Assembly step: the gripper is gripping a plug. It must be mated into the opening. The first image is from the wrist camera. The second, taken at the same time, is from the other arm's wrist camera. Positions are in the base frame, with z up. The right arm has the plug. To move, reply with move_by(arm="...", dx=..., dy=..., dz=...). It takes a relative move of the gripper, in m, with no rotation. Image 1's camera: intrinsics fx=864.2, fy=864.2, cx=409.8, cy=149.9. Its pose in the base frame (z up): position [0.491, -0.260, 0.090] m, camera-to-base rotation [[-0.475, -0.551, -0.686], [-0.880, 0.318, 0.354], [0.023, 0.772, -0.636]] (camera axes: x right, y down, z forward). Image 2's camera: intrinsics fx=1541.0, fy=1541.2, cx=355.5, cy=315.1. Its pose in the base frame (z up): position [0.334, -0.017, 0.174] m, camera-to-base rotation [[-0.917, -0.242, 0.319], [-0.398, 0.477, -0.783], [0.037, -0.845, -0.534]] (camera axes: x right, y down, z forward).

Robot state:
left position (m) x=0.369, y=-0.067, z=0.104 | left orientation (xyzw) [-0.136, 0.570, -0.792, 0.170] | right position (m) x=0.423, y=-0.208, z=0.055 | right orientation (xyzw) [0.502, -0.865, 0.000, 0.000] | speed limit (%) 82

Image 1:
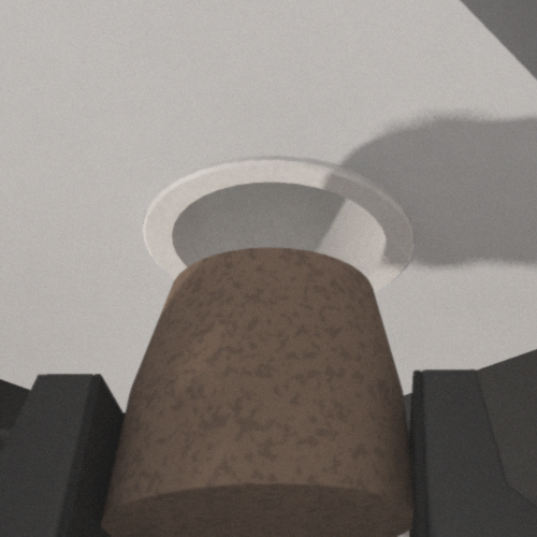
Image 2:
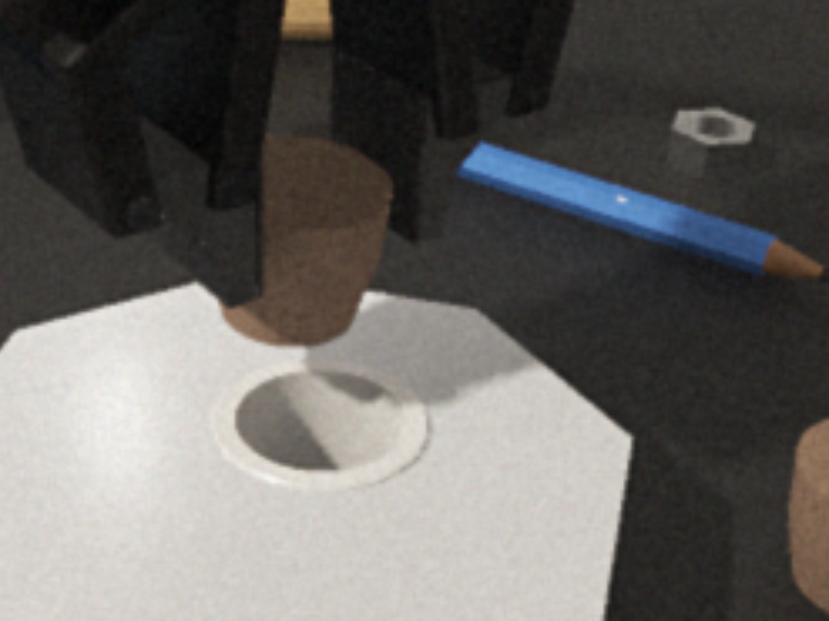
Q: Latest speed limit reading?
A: 82%
